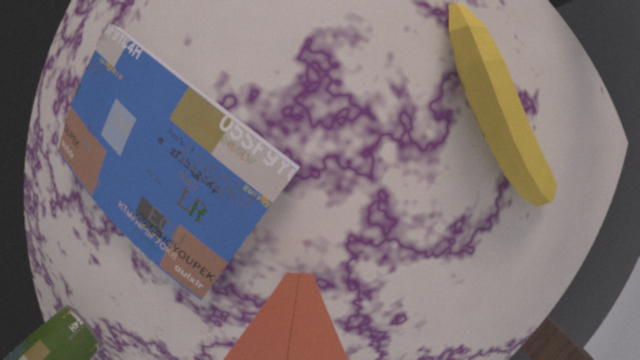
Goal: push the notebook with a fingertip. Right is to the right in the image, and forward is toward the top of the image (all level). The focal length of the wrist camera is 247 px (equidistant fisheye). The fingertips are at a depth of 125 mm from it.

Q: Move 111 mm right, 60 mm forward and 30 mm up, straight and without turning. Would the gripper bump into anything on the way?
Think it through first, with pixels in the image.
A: Path of the gripper's tip: (300, 280) to (538, 180)
Height above the table: 5 mm to 36 mm
Nothing is in the way.
Answer: No

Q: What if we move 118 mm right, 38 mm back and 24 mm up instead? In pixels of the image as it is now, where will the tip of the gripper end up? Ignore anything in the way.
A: (490, 332)

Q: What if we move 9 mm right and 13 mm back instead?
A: (316, 298)

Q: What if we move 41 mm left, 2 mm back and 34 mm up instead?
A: (205, 317)
